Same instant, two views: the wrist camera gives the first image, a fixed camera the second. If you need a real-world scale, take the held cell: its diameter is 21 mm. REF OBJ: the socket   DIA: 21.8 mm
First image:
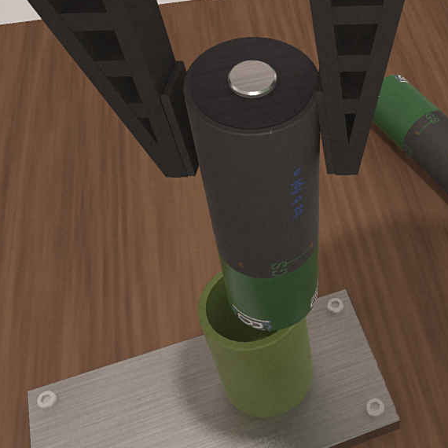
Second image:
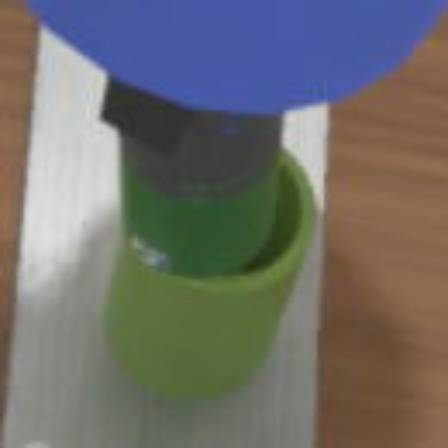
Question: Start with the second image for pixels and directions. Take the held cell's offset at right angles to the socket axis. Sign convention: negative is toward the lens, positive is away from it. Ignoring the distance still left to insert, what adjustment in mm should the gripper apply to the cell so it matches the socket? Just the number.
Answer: 6
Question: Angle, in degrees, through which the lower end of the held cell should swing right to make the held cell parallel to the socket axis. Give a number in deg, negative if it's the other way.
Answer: -5
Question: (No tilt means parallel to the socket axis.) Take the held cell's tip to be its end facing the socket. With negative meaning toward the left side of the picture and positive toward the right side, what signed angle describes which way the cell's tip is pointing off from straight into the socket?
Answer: +5°
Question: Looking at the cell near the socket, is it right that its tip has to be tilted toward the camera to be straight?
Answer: Yes
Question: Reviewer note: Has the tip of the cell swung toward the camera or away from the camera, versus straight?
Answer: The tip has swung 3° away from the camera.
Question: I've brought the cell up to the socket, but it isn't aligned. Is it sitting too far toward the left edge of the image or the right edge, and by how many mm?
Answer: The left edge, 3 mm
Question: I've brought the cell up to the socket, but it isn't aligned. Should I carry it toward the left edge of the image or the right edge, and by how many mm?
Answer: The right edge, 3 mm
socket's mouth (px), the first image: [250, 302]
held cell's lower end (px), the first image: [273, 289]
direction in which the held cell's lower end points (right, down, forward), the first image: [-0.10, 0.58, 0.81]
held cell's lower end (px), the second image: [197, 208]
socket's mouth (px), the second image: [223, 205]
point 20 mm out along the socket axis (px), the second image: [243, 140]
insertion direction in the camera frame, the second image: [-0.02, 0.43, 0.90]
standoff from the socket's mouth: 9 mm
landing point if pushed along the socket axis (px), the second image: [188, 238]
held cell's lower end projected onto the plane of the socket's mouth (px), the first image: [277, 310]
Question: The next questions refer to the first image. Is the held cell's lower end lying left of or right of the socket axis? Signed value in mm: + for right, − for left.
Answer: 6
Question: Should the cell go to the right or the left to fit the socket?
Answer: It should go to the left.
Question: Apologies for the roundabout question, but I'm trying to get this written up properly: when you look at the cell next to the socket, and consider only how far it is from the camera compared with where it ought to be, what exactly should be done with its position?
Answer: Move it farther from the camera
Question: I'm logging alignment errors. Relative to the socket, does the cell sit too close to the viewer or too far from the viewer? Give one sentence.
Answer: It sits too close to the viewer.
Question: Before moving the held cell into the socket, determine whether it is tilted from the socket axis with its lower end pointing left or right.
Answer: left
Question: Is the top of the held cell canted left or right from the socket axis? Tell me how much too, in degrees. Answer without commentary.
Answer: 2° right
